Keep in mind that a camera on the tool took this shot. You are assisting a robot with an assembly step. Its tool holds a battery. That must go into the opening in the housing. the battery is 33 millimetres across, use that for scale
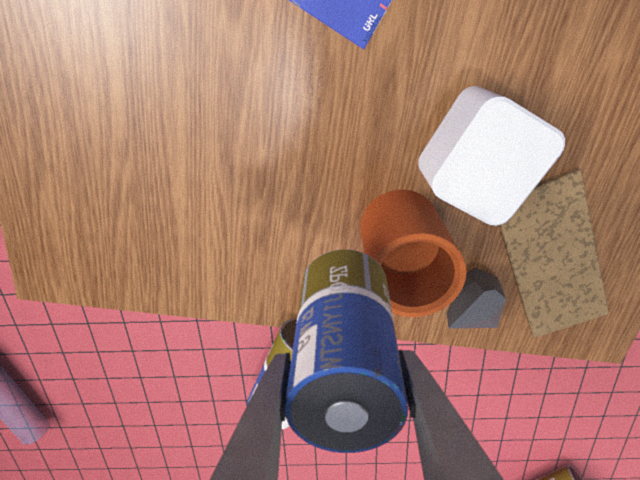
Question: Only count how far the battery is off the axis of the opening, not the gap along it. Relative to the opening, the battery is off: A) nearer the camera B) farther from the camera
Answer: A
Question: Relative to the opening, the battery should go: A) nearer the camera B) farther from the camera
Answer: B
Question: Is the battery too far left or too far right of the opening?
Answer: left
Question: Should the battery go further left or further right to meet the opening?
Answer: right
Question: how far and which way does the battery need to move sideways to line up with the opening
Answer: 29.9 mm right
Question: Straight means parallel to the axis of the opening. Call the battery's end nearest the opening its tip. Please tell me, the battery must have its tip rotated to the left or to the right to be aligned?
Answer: To the left.
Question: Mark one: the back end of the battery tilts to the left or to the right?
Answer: left
